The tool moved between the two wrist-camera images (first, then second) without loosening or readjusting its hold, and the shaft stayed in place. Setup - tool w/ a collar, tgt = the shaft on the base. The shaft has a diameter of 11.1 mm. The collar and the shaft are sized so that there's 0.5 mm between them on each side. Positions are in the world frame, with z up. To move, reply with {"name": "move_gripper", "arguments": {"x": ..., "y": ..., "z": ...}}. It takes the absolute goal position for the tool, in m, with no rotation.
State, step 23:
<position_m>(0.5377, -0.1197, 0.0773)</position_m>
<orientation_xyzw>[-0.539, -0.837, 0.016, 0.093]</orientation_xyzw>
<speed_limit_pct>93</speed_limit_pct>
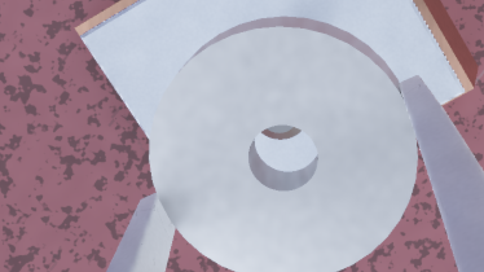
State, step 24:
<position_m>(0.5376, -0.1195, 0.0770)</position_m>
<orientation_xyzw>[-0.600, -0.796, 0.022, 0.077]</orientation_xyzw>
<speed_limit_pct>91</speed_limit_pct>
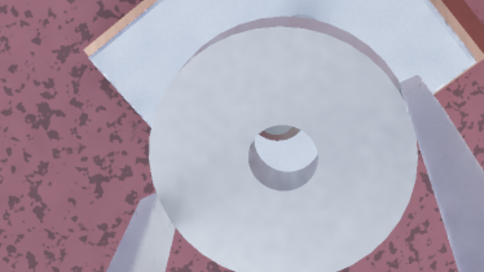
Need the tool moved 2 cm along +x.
{"name": "move_gripper", "arguments": {"x": 0.5576, "y": -0.1195, "z": 0.0770}}
